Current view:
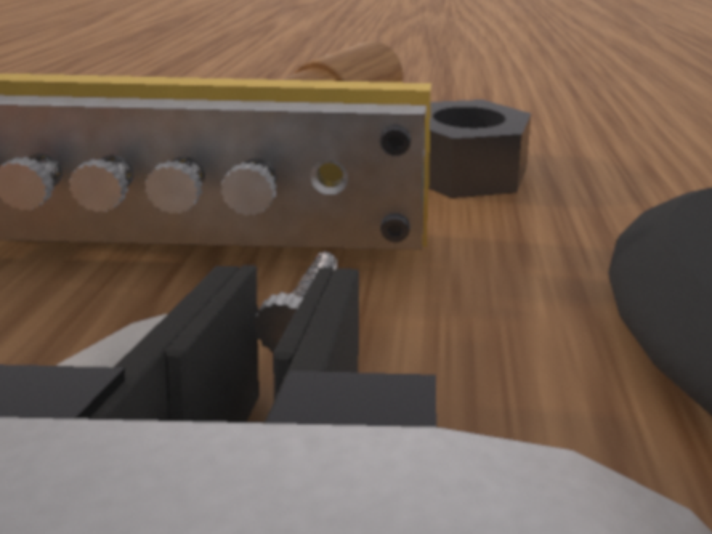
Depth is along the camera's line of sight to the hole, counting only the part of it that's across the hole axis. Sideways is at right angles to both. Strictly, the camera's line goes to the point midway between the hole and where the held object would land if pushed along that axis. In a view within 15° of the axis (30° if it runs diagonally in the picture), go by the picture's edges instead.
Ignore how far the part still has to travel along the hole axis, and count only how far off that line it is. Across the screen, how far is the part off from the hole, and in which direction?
4.6 mm to the right

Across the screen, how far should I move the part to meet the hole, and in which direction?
4.6 mm to the left

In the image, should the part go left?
Yes

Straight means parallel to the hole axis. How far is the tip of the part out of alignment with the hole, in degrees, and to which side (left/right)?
9 degrees, right

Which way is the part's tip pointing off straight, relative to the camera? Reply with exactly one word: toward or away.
toward

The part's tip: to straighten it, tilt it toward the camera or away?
Away, by 4°.

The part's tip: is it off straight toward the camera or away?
Toward, by 4°.

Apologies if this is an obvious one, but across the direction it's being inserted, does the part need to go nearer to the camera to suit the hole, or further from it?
nearer
